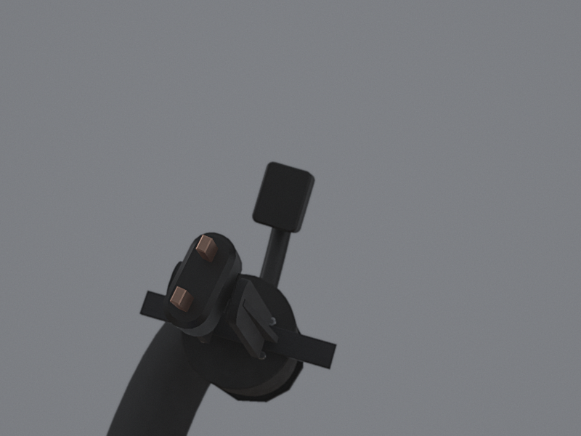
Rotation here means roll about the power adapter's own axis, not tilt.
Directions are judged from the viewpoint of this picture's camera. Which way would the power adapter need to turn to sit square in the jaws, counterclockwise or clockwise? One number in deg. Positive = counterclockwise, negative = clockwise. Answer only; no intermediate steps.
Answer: +8

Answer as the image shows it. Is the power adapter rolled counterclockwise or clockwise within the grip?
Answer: Clockwise

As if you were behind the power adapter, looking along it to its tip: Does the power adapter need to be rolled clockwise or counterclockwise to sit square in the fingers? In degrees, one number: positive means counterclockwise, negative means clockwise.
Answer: -8
